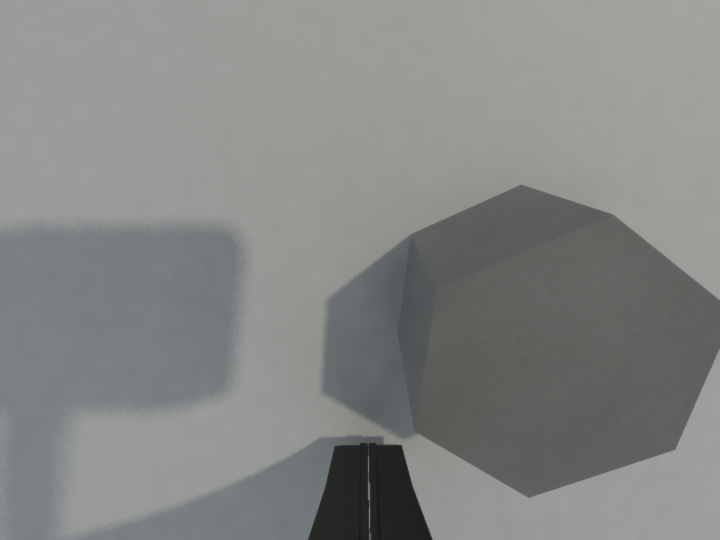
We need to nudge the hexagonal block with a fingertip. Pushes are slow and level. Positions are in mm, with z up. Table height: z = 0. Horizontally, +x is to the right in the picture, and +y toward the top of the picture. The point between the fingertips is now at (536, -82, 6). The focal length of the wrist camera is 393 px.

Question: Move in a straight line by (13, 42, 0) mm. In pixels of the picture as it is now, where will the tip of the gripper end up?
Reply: (430, 306)

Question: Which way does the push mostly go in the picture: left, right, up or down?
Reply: up

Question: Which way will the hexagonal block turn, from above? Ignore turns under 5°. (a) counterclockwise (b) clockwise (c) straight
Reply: b

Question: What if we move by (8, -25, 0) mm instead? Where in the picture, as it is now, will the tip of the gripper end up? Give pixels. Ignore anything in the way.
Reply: (396, 528)

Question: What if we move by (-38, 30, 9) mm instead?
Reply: (186, 375)
